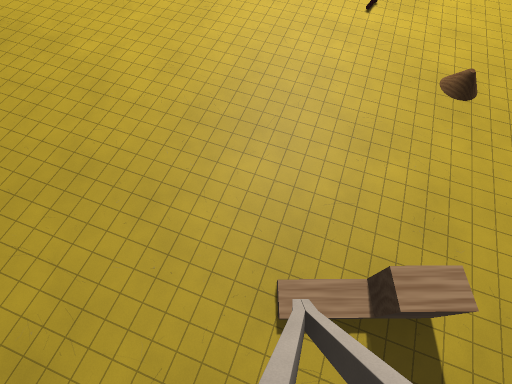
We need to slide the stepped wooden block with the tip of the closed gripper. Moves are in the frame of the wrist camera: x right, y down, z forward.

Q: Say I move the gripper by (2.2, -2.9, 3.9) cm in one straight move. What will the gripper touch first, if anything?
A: Nothing
